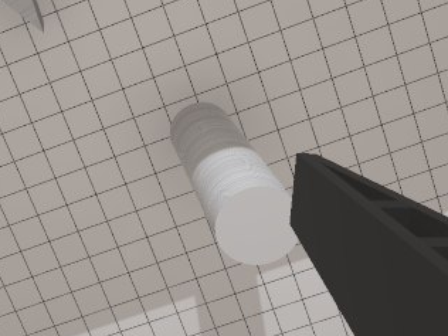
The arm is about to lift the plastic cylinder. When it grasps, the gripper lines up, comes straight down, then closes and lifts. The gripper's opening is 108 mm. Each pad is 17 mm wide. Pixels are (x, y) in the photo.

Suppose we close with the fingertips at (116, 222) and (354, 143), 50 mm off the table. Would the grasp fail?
No.
